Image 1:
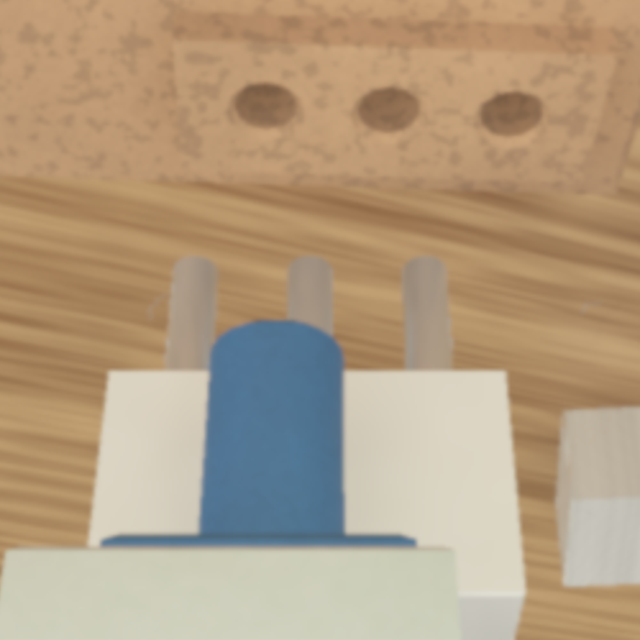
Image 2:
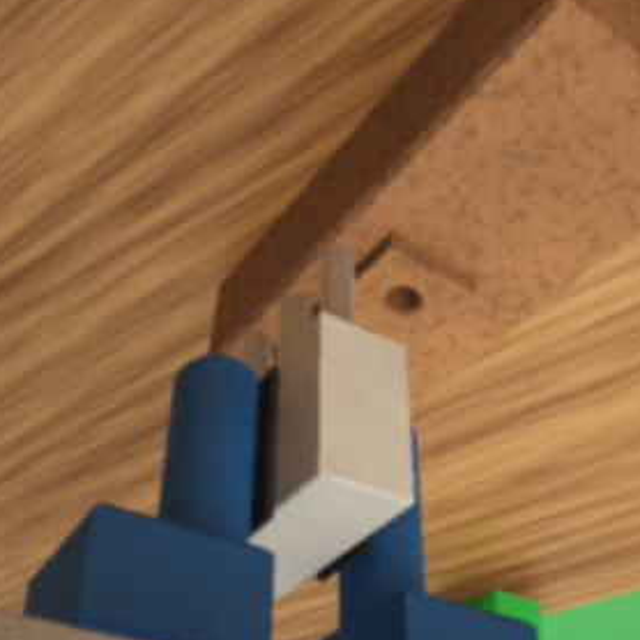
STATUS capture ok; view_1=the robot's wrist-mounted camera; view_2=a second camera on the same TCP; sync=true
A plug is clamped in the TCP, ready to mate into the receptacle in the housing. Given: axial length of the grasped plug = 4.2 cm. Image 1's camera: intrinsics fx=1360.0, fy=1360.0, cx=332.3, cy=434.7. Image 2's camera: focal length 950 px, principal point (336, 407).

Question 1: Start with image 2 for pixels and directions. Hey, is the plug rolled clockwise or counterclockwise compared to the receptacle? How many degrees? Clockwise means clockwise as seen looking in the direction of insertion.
Counterclockwise, 2°

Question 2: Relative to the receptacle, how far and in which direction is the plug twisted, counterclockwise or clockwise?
It's twisted 2° counterclockwise.

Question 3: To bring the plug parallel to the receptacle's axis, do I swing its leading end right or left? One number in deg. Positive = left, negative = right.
-2

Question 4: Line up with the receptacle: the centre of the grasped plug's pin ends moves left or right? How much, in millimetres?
Right, 10.4 mm

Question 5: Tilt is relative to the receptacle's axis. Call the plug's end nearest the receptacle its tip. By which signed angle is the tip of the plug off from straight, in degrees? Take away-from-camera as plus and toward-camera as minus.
-2°

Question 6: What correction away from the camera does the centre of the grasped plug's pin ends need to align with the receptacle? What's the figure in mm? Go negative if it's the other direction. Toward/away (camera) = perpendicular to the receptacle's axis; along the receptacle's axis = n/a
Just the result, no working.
14.9

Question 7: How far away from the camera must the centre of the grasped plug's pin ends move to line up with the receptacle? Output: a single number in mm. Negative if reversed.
14.9
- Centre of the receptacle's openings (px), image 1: (389, 115)
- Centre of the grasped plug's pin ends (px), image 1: (310, 271)
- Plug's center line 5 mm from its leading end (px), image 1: (309, 307)
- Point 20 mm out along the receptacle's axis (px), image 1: (393, 276)
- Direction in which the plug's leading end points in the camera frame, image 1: [0.00, -0.82, 0.58]
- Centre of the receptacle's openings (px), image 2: (357, 341)
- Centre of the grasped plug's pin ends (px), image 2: (294, 302)
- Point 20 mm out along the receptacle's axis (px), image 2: (353, 437)
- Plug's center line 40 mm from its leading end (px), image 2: (287, 536)
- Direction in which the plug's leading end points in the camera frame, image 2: [0.00, -0.82, 0.58]
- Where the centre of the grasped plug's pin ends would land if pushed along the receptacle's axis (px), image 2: (297, 274)
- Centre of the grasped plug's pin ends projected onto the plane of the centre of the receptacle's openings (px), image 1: (310, 227)

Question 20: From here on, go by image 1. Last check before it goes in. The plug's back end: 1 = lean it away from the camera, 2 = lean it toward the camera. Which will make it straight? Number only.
1

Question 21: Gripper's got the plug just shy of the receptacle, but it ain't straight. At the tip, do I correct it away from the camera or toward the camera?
Toward

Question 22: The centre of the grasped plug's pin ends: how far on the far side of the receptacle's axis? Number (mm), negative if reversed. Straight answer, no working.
16.3

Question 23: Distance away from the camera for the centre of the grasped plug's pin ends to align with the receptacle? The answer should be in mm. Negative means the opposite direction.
-16.3
